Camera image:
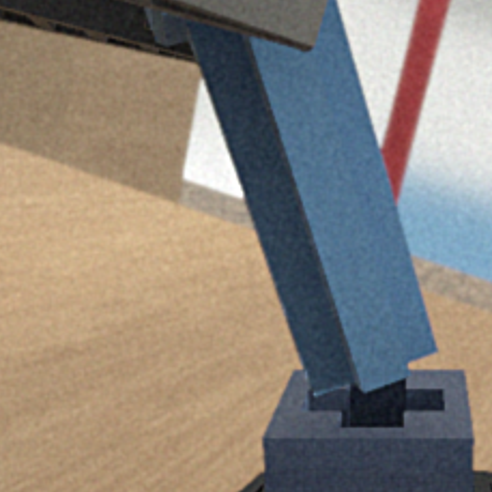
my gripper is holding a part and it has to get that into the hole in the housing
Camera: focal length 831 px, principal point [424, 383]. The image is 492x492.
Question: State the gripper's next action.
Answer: Tilt the part's tail end 16 degrees right and 2 degrees to the near side, pivoting on its leading end. Roll it 17 degrees clockwise, as seen from its tail end. Move the part 4.0 mm to the far side. Then push it straight in.
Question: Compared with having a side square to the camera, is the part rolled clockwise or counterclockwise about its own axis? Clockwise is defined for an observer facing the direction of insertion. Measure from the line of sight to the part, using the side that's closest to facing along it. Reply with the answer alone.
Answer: counterclockwise
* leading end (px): [372, 368]
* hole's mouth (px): [374, 400]
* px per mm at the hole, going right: 7.0
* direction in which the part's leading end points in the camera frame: [0.27, 0.91, 0.31]
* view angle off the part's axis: 74 degrees
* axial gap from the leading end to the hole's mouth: 6.1 mm
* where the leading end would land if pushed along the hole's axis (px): [373, 410]
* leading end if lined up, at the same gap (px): [373, 359]
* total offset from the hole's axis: 4.0 mm
